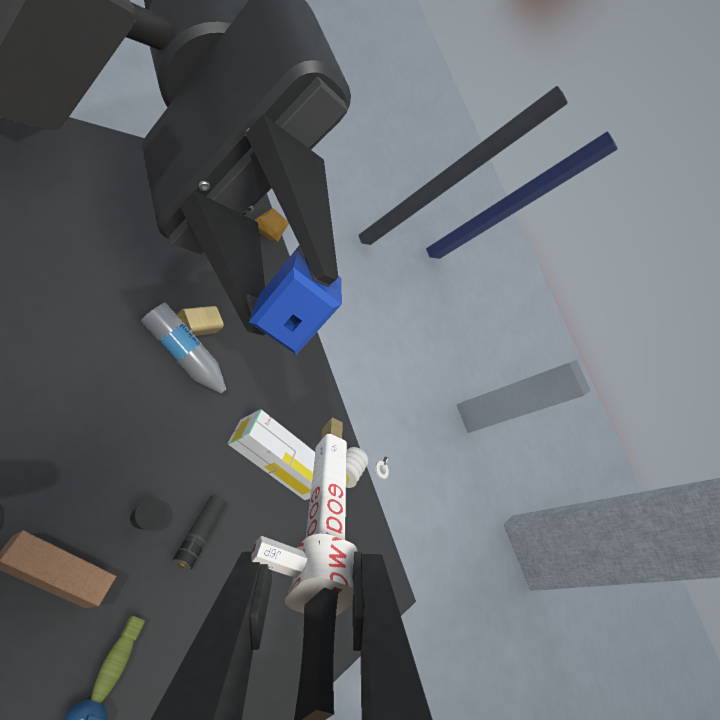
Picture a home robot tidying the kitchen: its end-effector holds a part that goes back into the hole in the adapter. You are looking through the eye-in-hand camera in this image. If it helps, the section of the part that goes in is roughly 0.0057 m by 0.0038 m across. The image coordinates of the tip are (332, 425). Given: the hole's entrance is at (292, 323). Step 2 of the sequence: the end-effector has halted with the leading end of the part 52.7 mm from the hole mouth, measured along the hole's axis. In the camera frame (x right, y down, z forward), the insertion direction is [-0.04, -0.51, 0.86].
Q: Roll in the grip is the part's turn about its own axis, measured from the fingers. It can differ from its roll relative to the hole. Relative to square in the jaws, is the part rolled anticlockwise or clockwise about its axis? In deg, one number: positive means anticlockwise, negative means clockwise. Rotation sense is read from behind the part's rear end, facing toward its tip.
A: -30
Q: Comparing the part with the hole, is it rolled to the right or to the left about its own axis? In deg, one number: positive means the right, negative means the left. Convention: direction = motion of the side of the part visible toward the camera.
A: -8
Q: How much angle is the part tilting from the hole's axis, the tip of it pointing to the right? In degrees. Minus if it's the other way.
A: 1
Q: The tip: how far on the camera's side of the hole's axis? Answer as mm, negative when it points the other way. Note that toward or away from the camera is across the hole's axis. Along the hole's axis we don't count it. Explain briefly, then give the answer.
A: Tip at (332, 425), hole at (292, 323)
Gap along the axis ≈ 52.7 mm
Pushed straight in, it lands at (334, 342)
Its miss has a component of 14.7 px further from the camera
Scale that way ≈ 2.25 px/mm
Offset = 14.7 / 2.25 = 6.5 mm
Answer: -6.5
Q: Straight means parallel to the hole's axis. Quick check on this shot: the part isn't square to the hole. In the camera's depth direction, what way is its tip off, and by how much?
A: Toward the camera, 4°
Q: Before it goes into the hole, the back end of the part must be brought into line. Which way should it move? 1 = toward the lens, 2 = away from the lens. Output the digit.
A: 1
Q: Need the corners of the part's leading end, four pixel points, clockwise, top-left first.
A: (331, 416), (342, 421), (332, 433), (322, 428)
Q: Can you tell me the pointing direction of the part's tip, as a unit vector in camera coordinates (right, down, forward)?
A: [-0.01, -0.57, 0.82]
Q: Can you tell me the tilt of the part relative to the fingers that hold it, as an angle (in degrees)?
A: 13 degrees
